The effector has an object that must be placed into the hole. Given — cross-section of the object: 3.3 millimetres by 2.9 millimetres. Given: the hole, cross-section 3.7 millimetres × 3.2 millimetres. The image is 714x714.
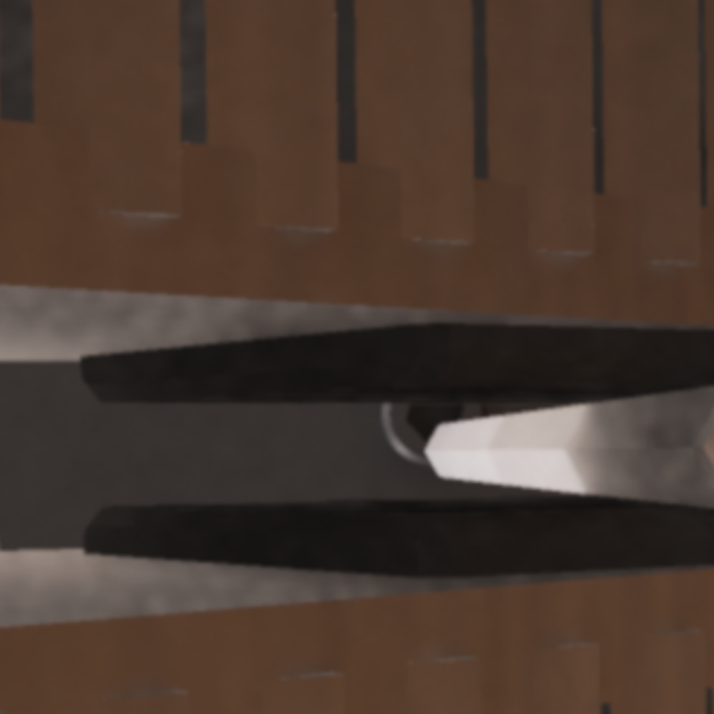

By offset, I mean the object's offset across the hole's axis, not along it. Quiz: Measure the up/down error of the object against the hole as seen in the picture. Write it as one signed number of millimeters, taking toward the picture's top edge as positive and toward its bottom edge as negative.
-2 mm
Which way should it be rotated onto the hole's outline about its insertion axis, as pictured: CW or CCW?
CCW
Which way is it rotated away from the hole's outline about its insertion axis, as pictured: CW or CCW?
CW
